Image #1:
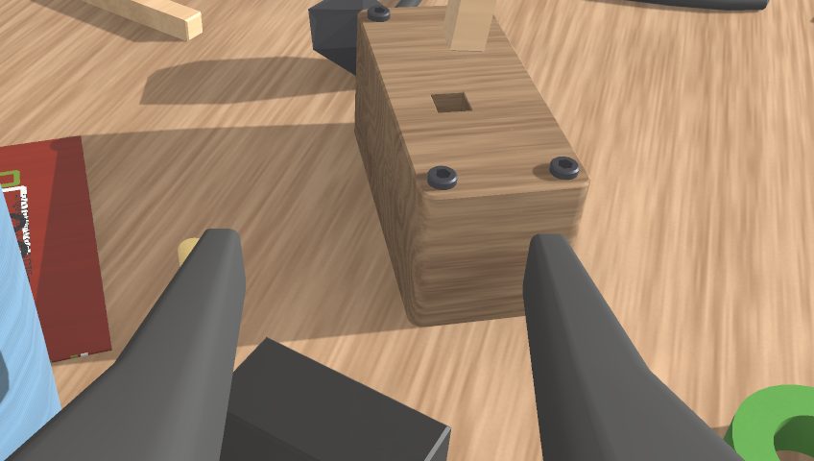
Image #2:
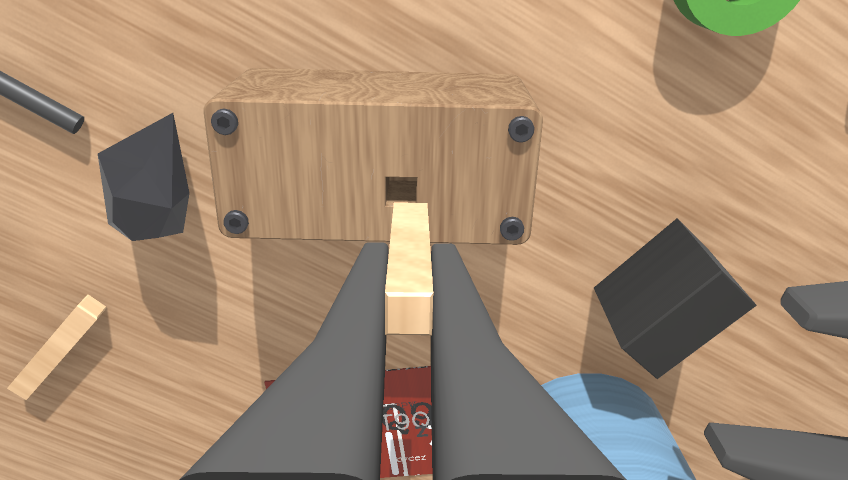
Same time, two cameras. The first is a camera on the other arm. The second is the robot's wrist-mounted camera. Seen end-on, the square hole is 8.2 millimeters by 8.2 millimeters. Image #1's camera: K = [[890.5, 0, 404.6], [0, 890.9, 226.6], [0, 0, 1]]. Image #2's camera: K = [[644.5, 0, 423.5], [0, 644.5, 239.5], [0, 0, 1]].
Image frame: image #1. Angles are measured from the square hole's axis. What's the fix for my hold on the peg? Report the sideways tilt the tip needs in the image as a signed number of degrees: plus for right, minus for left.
6°
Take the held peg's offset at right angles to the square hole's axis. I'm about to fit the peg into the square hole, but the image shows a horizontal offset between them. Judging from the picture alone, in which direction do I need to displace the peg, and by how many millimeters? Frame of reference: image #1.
Left, 1 mm.
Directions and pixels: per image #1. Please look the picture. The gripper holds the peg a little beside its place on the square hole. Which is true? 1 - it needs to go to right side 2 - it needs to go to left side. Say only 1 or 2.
2
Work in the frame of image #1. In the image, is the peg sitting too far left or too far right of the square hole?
Right
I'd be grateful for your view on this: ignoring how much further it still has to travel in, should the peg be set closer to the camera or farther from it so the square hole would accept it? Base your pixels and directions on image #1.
farther
